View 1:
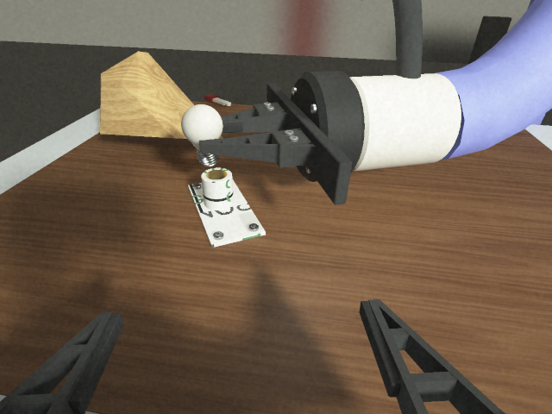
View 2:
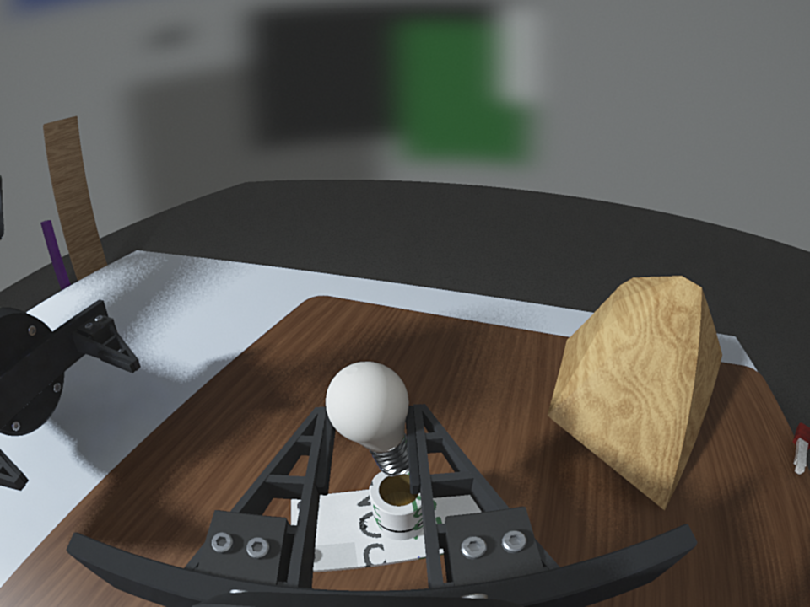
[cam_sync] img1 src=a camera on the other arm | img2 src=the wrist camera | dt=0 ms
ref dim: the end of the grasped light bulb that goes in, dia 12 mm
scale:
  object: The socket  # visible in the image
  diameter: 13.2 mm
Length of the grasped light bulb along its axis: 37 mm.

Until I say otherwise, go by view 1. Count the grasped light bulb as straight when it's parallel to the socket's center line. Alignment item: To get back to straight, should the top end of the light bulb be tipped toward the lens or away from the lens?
The top end should be tipped 17° away from the lens.
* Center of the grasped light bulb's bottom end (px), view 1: (209, 160)
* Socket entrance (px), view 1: (216, 174)
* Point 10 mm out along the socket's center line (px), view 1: (215, 160)
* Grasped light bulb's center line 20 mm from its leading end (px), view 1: (203, 133)
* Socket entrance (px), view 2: (398, 489)
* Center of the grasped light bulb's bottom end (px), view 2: (398, 462)
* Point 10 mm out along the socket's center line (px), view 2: (397, 472)
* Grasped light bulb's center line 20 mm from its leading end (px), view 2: (374, 417)
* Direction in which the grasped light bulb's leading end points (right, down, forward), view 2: [0.31, 0.87, 0.39]
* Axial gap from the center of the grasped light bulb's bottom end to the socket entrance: 10.2 mm
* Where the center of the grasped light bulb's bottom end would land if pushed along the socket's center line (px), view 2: (399, 480)
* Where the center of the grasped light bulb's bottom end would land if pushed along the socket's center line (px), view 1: (210, 175)
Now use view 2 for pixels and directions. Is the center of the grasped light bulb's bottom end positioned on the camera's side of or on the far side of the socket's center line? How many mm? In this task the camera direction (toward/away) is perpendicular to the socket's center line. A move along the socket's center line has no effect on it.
3.7 mm to the far side
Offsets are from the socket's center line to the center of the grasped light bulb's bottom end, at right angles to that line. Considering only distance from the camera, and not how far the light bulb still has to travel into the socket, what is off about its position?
It is too far from the camera
